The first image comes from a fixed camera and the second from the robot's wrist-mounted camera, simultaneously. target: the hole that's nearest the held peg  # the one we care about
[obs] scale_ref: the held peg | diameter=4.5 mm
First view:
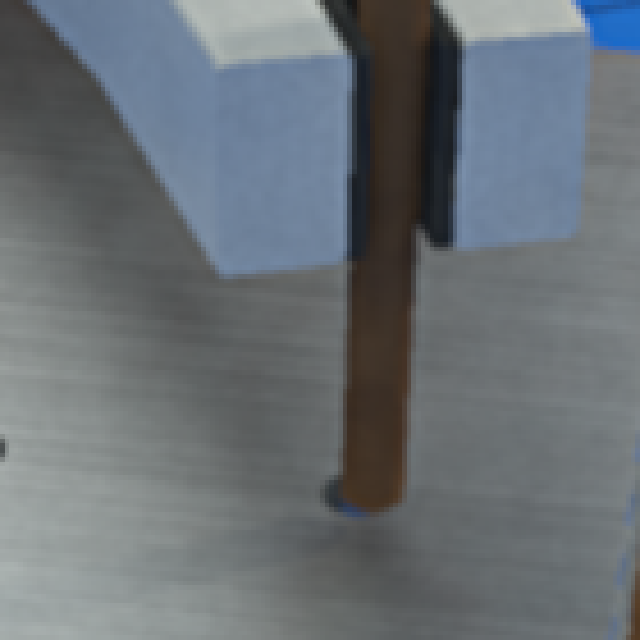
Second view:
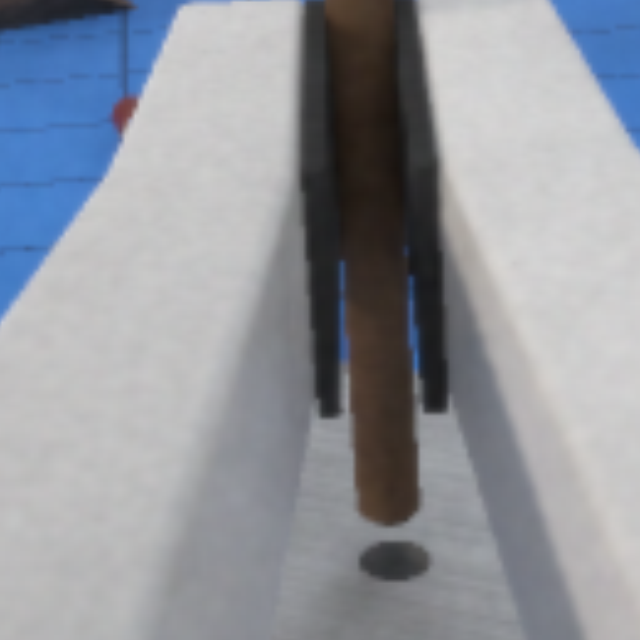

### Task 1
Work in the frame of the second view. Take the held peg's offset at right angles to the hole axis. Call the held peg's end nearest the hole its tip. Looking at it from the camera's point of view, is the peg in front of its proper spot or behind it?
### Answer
behind

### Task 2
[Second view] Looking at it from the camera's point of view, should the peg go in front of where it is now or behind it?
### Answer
front
